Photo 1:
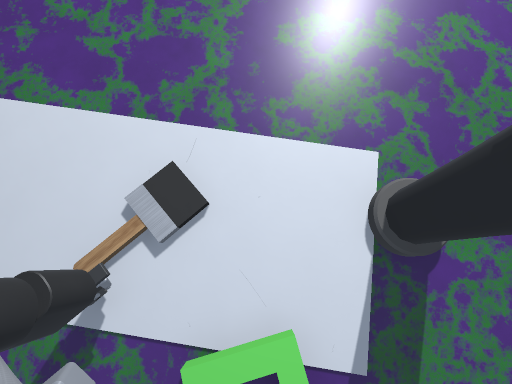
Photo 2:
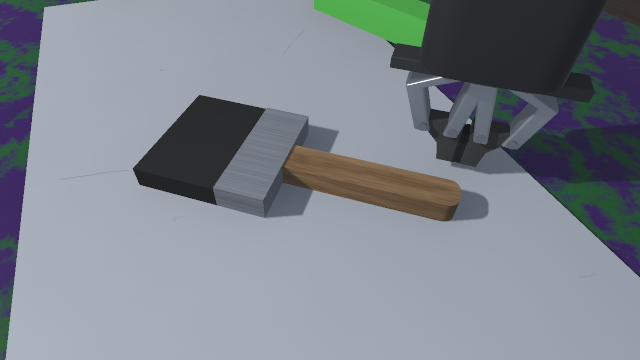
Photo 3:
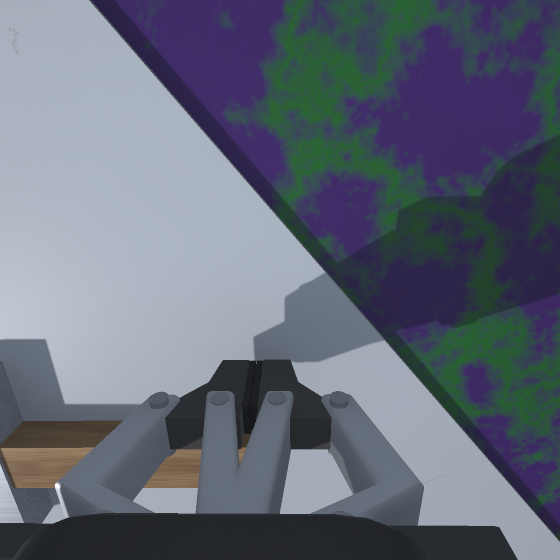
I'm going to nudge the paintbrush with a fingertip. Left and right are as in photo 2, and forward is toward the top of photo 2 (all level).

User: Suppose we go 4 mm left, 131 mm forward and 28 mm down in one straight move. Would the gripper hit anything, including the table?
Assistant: Yes.
